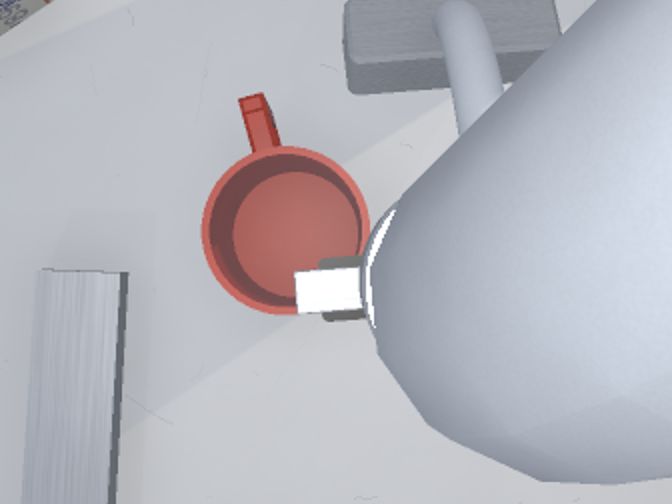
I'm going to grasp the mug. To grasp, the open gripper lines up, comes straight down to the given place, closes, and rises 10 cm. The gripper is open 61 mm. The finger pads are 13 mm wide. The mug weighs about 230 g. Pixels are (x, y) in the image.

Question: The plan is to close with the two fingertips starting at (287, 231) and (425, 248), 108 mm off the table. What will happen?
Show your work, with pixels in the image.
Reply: Way in: clear.
Between the pads: nothing. They close 5 mm short of it.
Answer: The fingers miss it, and close on air.
